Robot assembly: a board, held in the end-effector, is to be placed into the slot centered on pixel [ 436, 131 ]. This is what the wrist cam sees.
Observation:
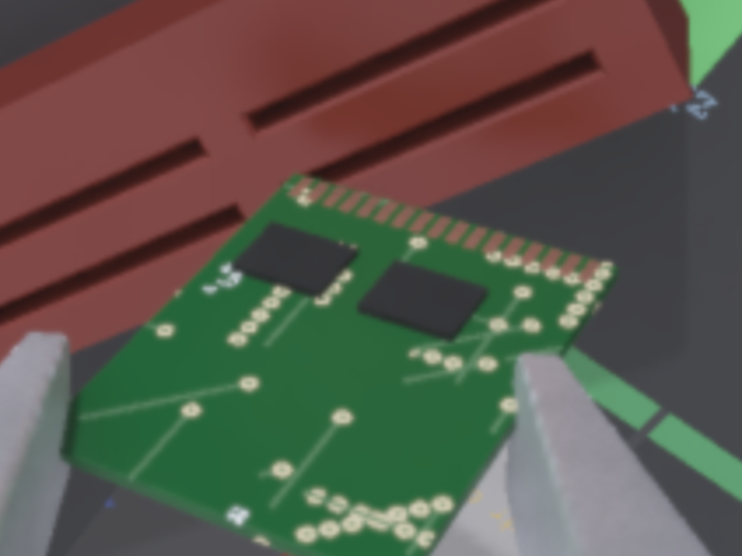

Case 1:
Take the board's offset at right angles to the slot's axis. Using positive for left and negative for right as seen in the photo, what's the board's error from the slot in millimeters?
-3.9 mm
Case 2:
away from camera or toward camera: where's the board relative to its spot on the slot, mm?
away from camera, 4.2 mm
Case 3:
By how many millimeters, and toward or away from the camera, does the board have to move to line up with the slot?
4.2 mm toward the camera.
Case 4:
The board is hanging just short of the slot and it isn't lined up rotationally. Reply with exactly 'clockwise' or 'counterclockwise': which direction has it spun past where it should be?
clockwise
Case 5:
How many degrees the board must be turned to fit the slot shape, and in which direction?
30.3° counterclockwise
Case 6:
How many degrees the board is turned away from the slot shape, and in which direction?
30.3° clockwise
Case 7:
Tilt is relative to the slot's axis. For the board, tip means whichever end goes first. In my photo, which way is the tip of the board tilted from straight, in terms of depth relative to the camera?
Toward the camera
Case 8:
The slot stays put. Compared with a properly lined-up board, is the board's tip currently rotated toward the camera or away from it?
The tip is rotated 14.7° toward the camera.
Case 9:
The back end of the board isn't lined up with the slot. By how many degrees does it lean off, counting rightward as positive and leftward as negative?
-16.4°
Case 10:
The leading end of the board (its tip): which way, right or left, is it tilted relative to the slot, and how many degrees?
Right, 16.4°
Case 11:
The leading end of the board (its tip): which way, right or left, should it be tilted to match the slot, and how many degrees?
Left, 16.4°
